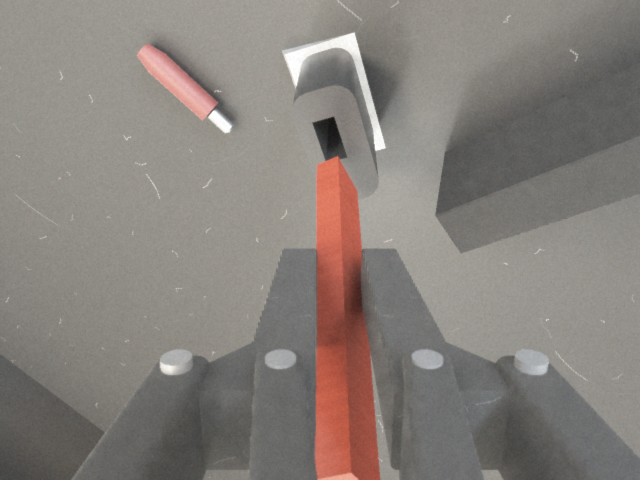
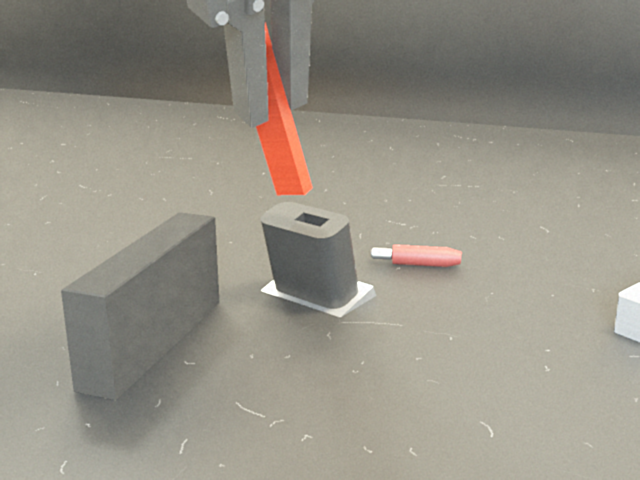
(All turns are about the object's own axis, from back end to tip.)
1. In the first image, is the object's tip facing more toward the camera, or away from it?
Away
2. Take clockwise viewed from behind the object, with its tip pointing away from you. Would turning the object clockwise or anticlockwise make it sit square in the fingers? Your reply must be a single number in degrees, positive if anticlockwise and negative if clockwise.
-26
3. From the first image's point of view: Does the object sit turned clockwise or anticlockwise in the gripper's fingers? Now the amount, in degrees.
26° anticlockwise
